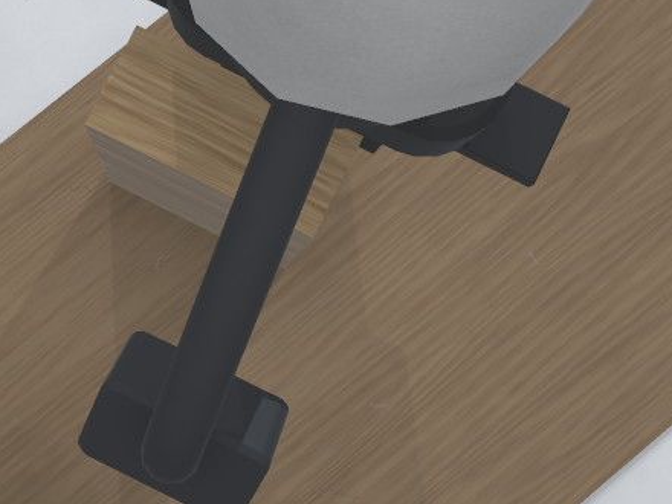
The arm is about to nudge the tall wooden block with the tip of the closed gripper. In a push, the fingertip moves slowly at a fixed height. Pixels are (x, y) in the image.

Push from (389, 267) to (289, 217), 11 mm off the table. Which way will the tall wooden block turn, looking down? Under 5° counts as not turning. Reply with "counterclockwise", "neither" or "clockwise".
neither
